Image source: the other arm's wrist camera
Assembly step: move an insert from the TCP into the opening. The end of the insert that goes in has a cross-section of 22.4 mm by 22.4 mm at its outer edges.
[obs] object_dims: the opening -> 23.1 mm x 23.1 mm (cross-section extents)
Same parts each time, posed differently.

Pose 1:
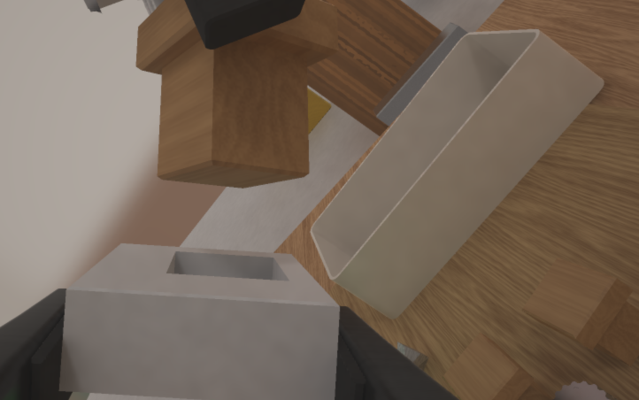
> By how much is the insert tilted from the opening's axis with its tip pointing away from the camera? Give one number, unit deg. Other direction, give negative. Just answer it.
-10
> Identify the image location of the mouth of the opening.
(226, 264)
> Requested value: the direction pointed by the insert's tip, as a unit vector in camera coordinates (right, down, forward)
[-0.02, 0.98, -0.20]

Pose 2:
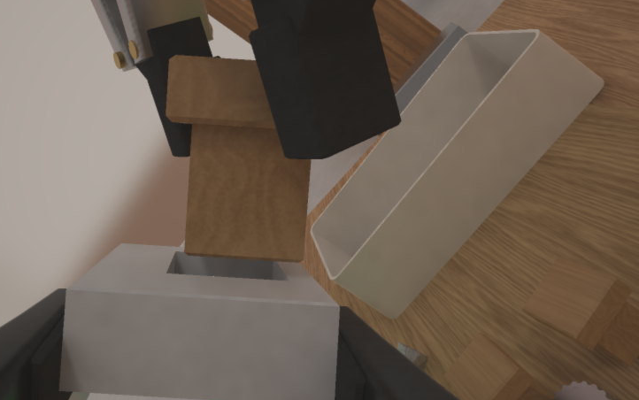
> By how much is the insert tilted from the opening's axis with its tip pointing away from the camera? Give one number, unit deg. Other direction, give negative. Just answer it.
5
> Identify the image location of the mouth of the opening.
(226, 264)
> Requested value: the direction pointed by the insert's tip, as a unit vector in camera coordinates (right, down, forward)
[-0.07, 1.00, 0.06]

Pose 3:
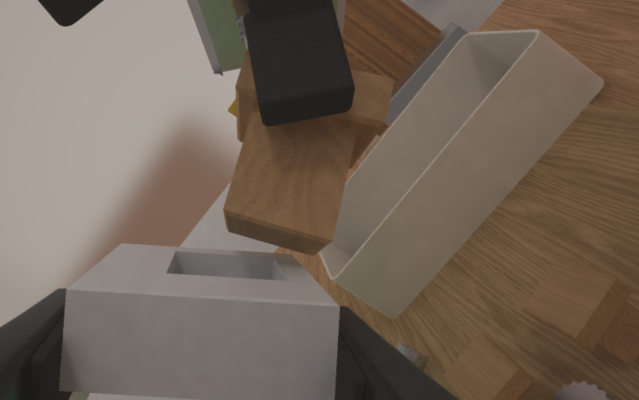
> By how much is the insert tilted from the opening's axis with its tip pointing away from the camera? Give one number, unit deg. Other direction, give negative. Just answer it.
-17
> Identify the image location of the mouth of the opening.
(226, 264)
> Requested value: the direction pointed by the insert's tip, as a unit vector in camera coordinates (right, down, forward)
[-0.29, 0.91, -0.29]

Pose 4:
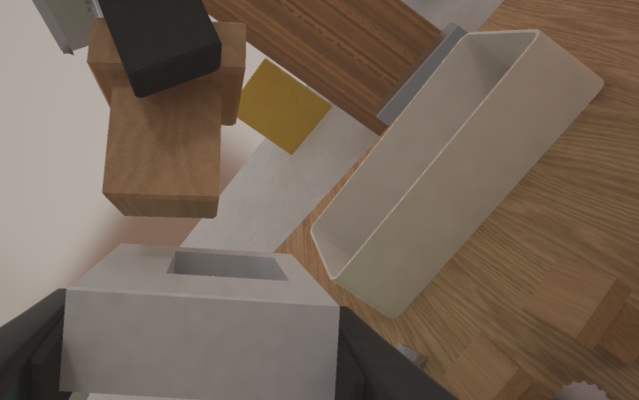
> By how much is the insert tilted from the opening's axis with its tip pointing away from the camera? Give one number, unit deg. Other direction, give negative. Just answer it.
-15
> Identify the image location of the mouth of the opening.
(226, 264)
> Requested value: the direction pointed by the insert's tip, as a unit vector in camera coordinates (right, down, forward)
[-0.03, 0.96, -0.29]
